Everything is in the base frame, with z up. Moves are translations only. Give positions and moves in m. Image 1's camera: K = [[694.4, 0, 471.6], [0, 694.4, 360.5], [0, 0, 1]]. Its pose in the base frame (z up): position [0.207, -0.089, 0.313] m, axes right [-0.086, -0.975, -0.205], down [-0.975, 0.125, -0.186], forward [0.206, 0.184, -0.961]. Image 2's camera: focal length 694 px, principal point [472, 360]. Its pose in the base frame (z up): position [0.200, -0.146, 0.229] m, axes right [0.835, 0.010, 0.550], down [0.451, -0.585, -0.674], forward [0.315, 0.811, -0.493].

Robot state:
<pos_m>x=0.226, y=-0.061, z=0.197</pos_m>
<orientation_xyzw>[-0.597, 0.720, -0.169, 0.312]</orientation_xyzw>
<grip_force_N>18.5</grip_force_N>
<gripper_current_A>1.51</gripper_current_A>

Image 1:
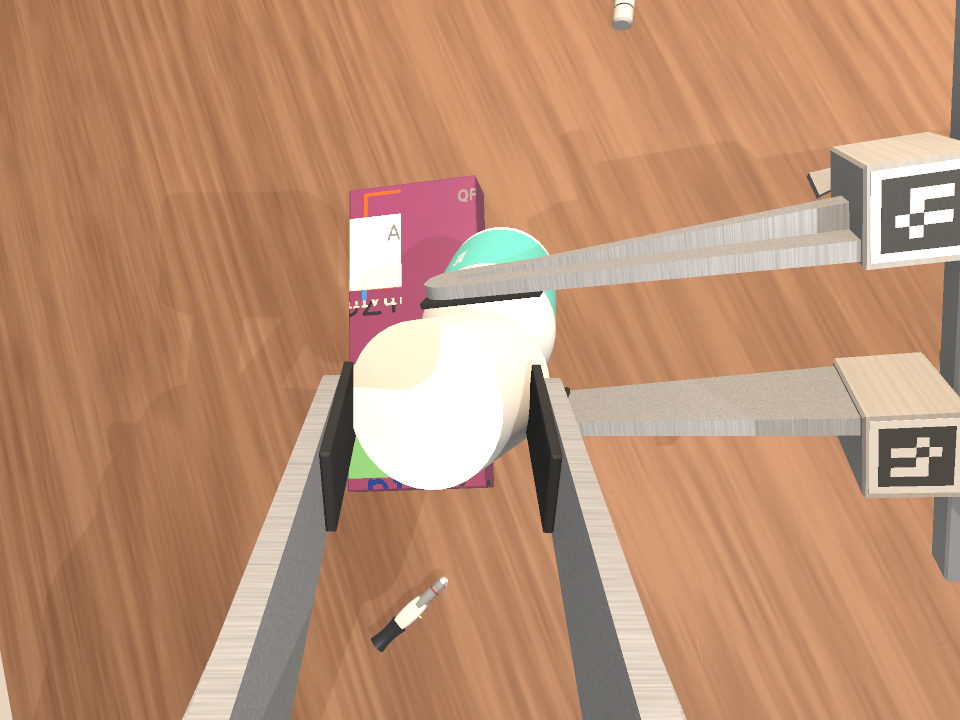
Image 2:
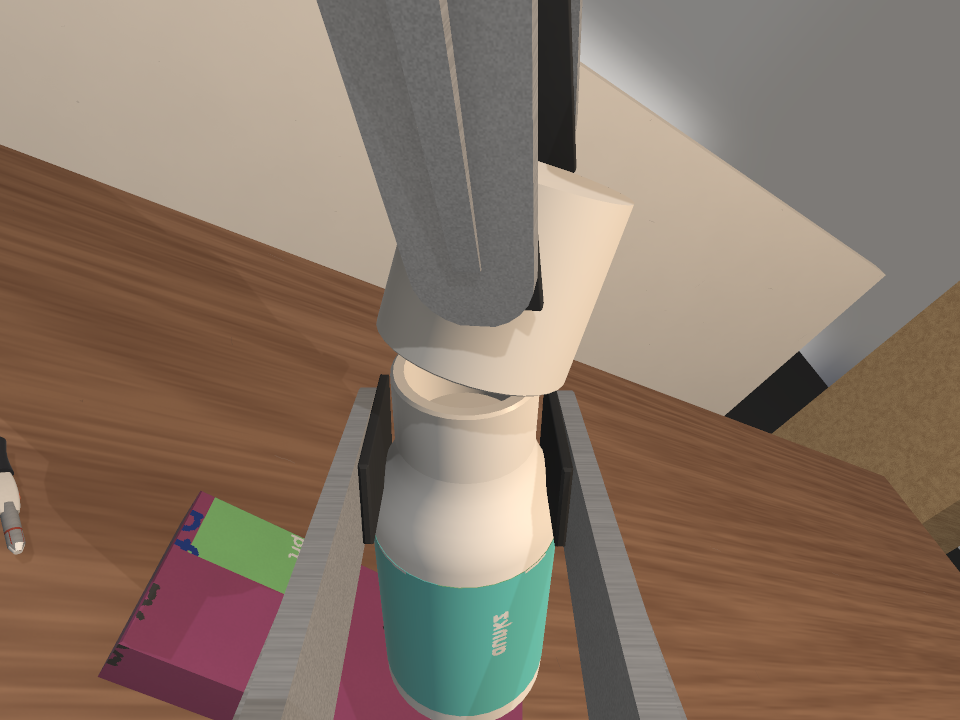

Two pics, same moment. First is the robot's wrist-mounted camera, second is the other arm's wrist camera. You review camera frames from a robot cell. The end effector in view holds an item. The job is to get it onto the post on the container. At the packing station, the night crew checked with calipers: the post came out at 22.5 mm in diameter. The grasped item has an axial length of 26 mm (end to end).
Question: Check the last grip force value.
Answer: 18.5 N
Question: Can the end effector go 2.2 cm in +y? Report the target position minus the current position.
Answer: x=0.000, y=0.022, z=0.000
